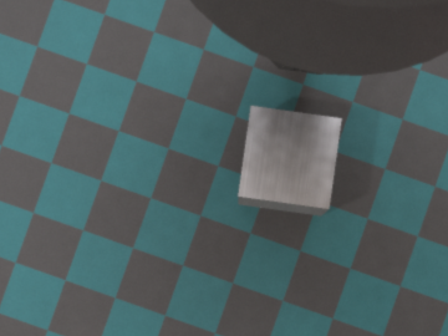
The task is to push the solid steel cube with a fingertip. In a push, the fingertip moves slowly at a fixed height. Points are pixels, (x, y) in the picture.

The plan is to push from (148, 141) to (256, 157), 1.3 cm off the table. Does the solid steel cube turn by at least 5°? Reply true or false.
false
